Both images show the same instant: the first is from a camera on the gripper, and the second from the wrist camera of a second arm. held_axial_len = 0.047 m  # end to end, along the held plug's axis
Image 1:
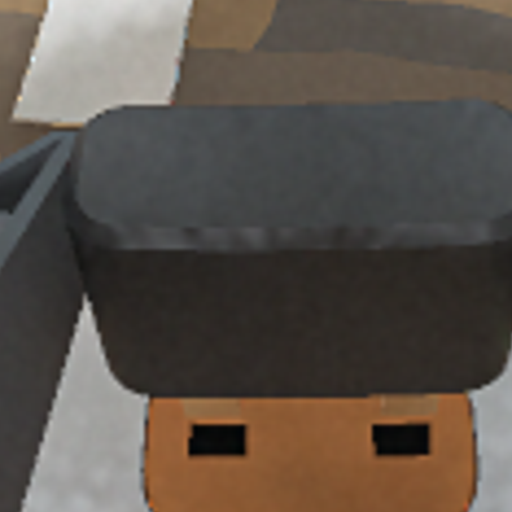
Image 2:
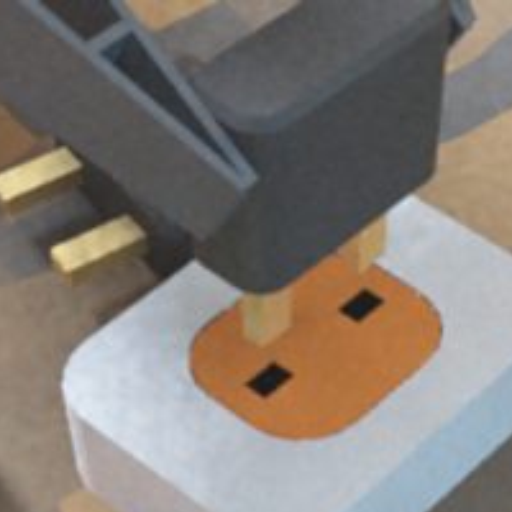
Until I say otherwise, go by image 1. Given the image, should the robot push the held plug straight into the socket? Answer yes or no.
Yes. It's lined up and straight, so slide it straight in.

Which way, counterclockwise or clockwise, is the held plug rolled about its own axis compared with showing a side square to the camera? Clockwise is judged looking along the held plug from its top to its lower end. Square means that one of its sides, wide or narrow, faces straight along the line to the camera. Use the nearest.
Clockwise

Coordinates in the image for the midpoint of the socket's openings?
(310, 441)

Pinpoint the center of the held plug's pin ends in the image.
(311, 405)

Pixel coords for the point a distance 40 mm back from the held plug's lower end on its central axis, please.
(302, 208)

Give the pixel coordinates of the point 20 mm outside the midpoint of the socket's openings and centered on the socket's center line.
(311, 366)

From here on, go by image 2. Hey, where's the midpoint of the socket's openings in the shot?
(316, 342)

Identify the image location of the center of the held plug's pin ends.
(315, 295)

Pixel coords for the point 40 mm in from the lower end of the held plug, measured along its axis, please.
(320, 77)

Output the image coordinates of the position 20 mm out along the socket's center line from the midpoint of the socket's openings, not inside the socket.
(315, 248)

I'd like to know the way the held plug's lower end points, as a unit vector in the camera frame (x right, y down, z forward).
[-0.04, 0.58, 0.81]

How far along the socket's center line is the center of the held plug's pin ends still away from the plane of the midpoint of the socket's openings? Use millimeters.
10.2 mm

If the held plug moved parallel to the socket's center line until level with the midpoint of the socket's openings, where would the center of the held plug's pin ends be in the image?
(315, 342)

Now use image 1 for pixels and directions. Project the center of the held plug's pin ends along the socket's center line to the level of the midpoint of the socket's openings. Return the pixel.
(310, 441)
